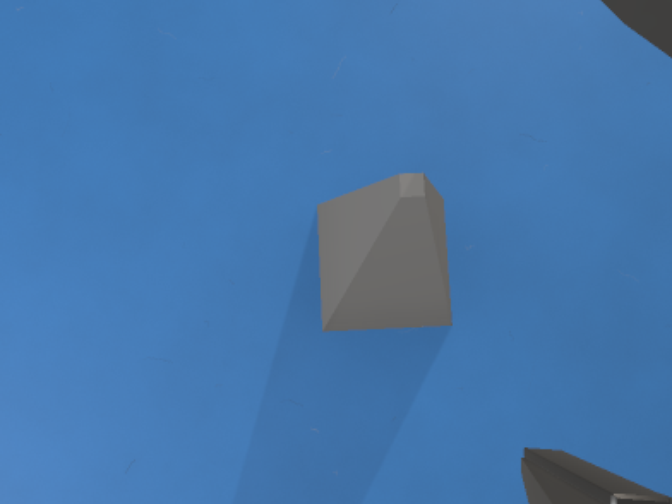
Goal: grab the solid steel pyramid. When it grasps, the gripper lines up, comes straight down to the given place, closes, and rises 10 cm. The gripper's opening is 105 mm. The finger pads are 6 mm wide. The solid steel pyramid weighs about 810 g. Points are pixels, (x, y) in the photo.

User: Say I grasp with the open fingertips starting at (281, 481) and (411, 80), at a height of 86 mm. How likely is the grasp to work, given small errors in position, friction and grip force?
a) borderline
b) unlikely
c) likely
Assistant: b
